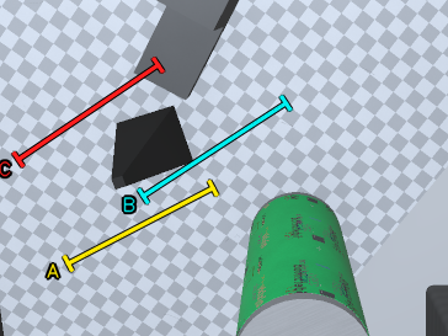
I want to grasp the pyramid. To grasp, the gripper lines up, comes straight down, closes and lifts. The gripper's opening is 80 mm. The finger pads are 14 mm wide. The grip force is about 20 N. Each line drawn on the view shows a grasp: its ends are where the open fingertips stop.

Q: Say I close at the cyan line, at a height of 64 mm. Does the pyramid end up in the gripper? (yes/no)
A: no
